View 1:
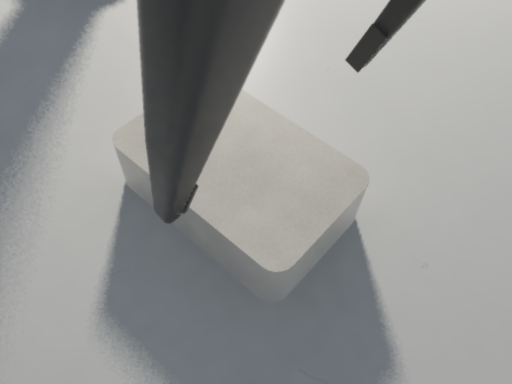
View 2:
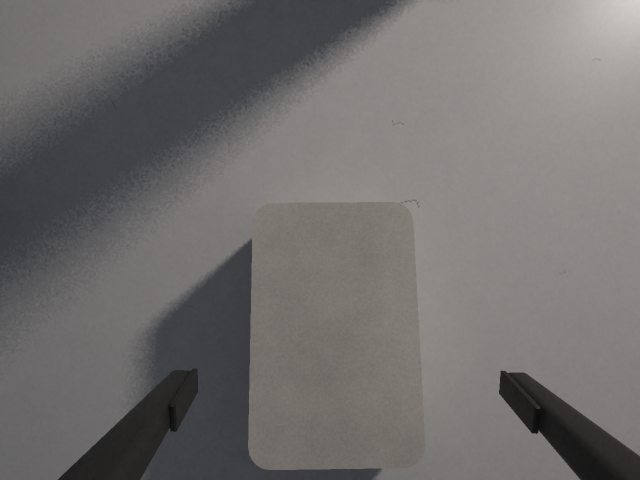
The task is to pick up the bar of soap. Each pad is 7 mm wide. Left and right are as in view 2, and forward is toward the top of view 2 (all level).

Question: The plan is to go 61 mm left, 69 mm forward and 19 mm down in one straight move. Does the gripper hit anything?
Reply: No
